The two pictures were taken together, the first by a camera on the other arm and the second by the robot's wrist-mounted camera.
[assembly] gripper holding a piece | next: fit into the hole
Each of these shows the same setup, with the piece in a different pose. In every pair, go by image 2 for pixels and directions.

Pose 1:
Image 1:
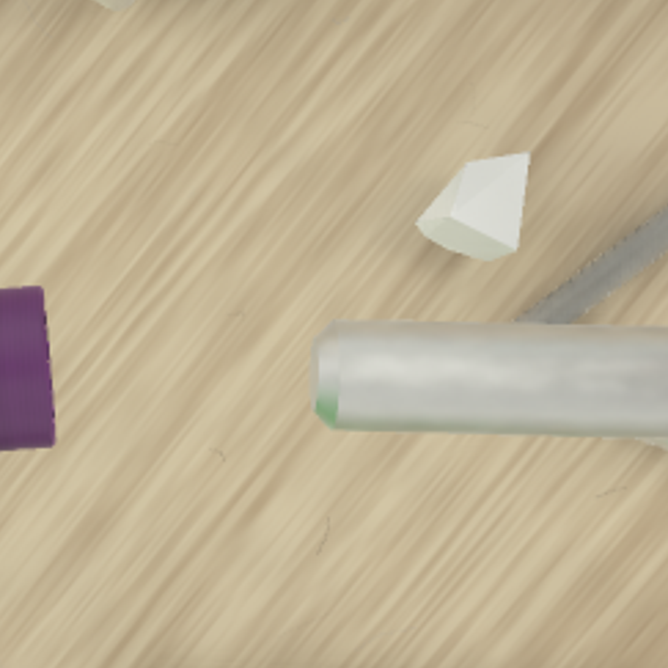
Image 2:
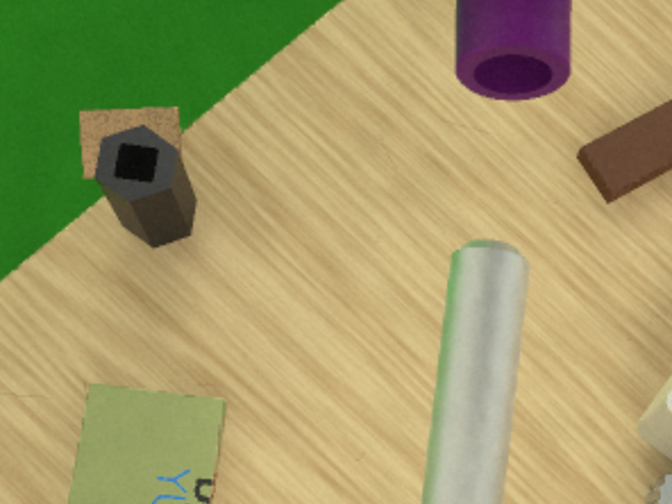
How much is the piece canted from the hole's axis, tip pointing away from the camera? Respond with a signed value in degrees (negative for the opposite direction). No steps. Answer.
2
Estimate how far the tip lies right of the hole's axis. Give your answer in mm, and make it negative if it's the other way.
-2.6

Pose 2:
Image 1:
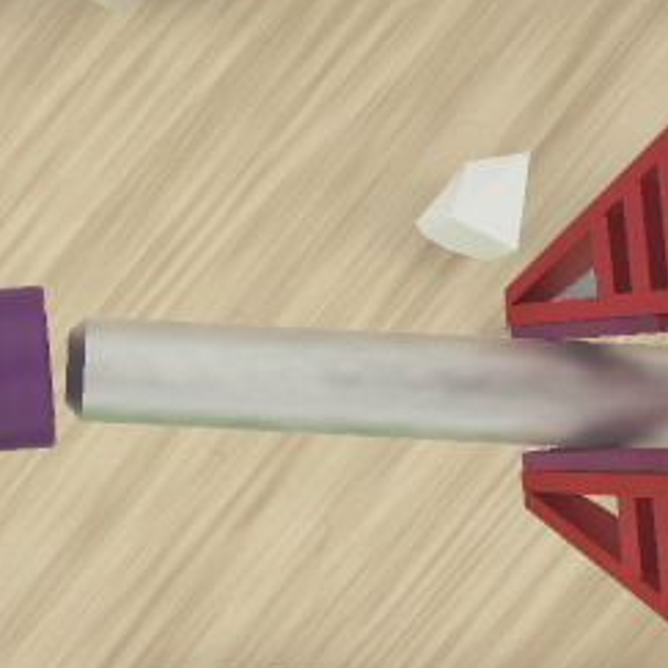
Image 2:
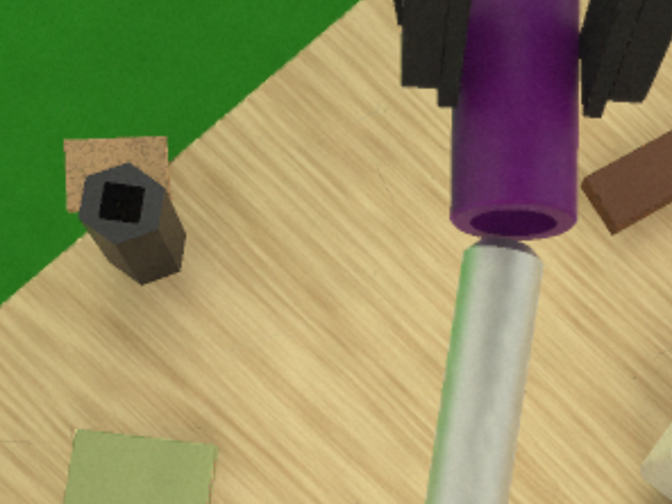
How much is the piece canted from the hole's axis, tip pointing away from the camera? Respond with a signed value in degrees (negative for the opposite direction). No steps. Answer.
1
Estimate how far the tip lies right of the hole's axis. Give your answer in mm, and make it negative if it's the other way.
-1.0

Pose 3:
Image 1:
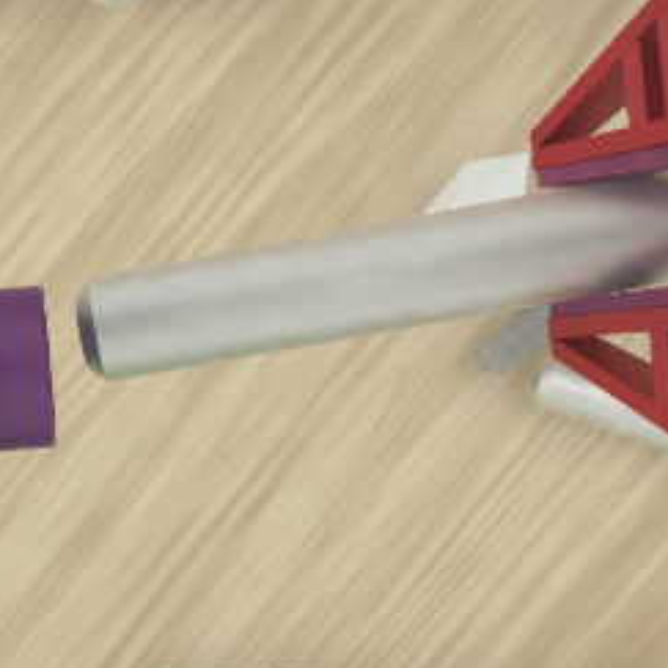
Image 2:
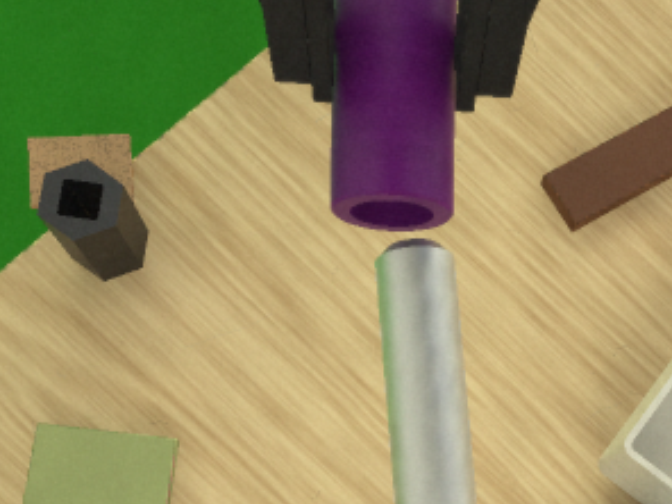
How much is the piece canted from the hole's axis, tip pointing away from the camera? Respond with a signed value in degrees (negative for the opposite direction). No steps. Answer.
5
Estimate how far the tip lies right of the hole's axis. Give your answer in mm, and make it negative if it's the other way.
2.9

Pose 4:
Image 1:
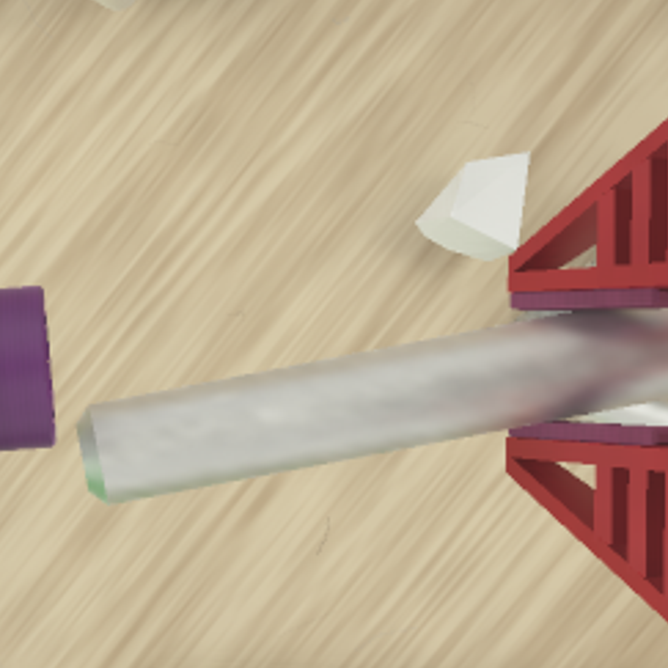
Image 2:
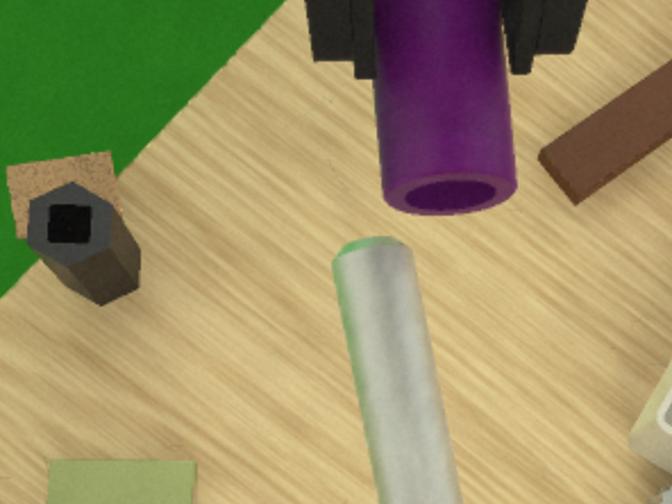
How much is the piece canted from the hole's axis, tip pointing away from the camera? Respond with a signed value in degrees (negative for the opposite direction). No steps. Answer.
-1
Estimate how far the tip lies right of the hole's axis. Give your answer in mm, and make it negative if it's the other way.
-10.4
